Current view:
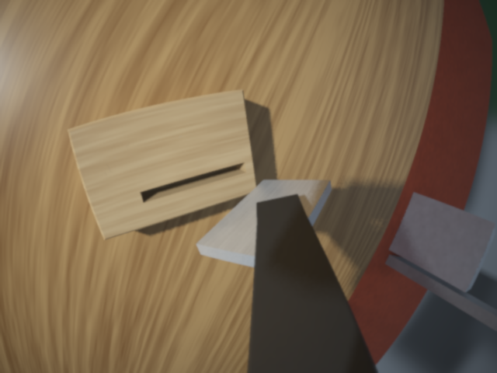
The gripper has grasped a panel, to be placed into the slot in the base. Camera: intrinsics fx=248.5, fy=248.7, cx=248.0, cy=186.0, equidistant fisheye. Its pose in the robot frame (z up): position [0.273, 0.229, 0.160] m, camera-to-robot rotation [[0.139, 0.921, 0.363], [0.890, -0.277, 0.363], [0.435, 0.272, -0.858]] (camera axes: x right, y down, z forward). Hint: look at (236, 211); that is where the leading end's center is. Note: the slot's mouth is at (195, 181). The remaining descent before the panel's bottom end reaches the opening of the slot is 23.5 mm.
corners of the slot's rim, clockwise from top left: (139, 192), (244, 162), (246, 172), (143, 203)
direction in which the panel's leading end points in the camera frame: [-0.82, -0.01, 0.57]
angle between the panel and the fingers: 59°
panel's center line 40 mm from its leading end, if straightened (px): (276, 247)
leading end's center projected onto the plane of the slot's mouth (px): (221, 197)
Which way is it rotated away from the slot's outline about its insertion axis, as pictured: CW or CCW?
CCW
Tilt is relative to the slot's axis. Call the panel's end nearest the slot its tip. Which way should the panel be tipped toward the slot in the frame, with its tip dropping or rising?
rising
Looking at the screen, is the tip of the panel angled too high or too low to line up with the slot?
Too low
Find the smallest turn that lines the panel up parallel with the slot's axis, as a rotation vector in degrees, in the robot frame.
[32, 5, 0]
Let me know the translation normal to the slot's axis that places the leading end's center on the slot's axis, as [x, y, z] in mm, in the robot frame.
[-14.7, -13.4, 0.0]
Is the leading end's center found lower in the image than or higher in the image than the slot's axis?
lower
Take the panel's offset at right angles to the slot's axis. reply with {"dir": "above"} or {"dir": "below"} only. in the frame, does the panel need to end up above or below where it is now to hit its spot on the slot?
{"dir": "above"}
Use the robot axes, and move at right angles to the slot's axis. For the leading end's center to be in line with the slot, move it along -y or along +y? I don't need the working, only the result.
-y
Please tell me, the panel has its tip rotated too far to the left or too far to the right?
Too far to the left.
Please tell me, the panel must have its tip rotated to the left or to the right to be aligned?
To the right.
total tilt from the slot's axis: 32°
